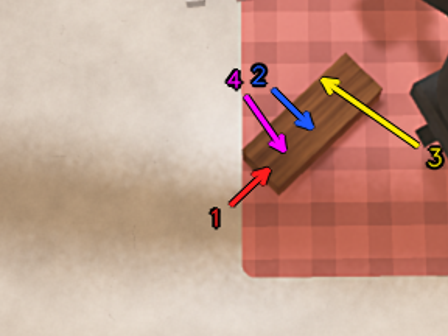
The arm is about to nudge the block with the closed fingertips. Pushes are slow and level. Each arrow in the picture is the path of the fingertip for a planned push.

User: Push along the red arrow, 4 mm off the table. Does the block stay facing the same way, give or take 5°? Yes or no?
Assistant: Yes
